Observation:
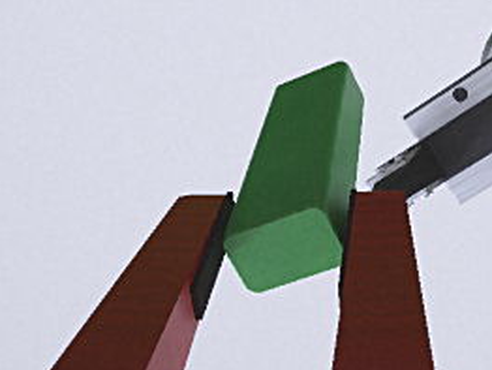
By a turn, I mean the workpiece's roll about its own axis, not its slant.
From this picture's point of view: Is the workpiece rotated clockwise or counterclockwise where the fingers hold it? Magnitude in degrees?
20 degrees counterclockwise

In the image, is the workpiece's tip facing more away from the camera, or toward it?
Away

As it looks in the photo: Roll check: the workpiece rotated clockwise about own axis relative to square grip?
No
